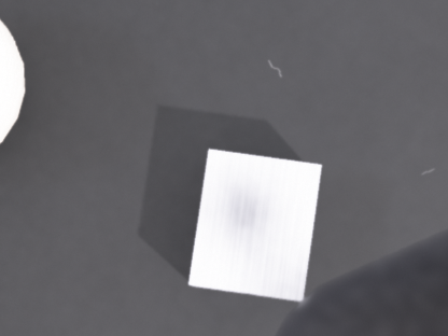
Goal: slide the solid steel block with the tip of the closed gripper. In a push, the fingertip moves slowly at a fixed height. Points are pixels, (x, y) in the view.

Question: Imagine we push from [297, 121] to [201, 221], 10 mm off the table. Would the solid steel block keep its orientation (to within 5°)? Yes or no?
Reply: No
